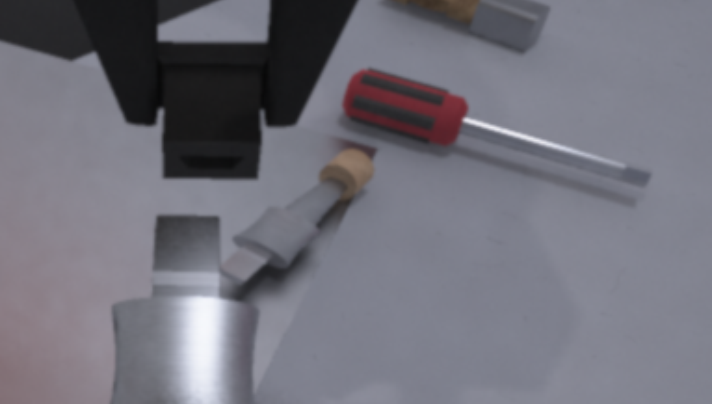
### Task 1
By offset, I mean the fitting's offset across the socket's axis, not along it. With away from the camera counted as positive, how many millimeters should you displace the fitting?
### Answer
-1.6 mm
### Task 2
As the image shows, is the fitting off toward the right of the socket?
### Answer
No
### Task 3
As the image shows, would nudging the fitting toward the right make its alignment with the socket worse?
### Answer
No
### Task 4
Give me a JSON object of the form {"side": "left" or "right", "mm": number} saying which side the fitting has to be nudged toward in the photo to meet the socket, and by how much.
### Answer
{"side": "right", "mm": 3.7}
